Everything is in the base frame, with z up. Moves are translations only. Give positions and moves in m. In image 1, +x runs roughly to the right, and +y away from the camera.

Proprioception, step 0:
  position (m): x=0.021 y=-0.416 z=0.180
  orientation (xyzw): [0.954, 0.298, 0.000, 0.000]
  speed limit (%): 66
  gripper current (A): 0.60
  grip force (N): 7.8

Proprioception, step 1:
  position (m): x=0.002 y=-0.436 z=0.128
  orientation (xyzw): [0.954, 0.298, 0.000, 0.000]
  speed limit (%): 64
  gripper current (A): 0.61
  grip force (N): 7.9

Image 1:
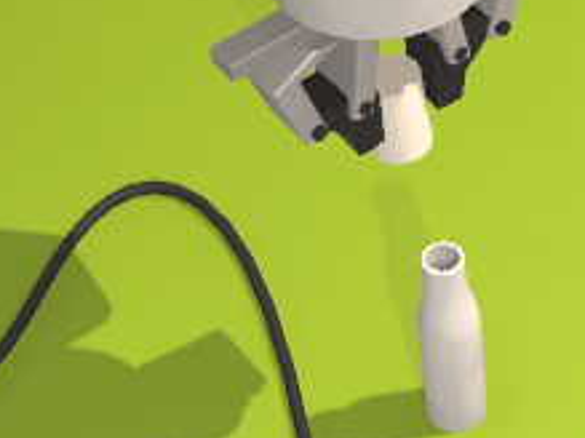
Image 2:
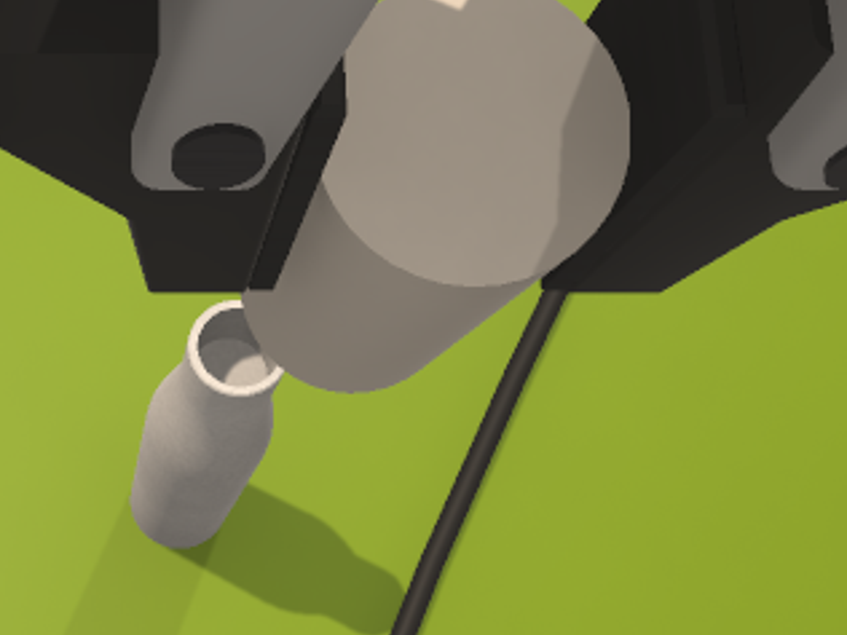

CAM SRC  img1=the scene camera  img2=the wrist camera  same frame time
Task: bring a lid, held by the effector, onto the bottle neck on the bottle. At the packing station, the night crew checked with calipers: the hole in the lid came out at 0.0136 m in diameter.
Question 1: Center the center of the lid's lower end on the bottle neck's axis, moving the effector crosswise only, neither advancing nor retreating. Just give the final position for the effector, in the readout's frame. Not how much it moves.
x=0.011 y=-0.445 z=0.128

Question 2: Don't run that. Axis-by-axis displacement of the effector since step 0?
x=-0.019 y=-0.020 z=-0.052

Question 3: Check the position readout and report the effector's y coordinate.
-0.436
